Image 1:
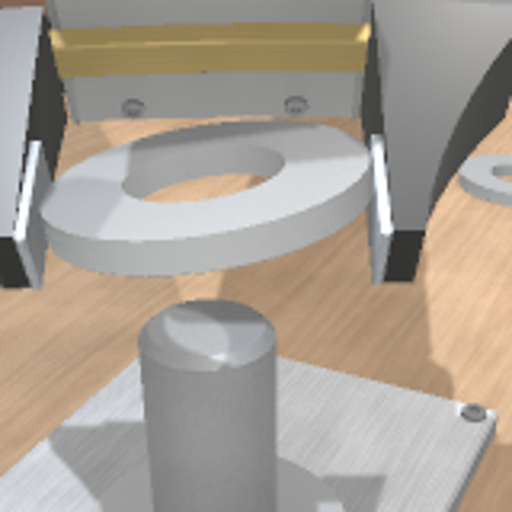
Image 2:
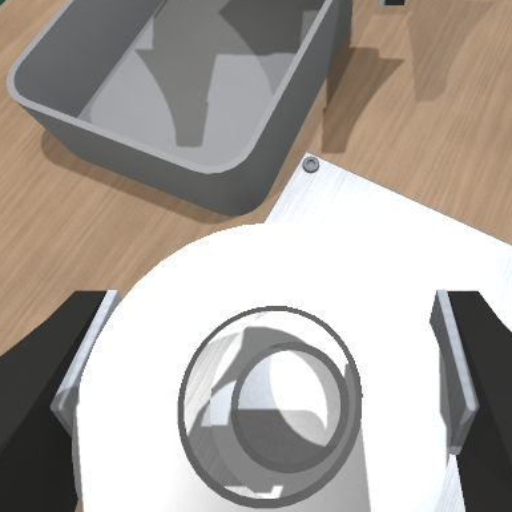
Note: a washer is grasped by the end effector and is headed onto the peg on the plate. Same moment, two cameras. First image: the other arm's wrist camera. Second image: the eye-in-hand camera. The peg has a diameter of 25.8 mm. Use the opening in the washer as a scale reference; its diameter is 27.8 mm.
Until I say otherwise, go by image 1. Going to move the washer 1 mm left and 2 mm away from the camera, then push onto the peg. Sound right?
No. Tilt the washer's rear end 7° right, pivoting on its leading end. Then make that move, and guide it straight on.
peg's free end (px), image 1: [206, 325]
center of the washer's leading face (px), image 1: [208, 203]
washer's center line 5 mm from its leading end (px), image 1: [203, 176]
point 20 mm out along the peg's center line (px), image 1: [202, 225]
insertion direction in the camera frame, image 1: [-0.01, 0.83, 0.56]
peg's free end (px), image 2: [289, 404]
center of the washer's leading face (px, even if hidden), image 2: [271, 397]
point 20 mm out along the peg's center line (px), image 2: [281, 409]
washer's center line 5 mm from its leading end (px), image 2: [272, 398]
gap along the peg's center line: 25 mm
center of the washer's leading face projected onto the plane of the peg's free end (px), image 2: [284, 394]
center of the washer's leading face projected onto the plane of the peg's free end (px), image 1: [212, 330]
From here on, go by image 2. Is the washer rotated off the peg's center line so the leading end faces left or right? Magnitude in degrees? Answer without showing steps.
left, 7°
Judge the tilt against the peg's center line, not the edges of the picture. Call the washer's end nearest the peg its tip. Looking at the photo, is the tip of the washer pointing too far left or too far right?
It's pointing too far left.
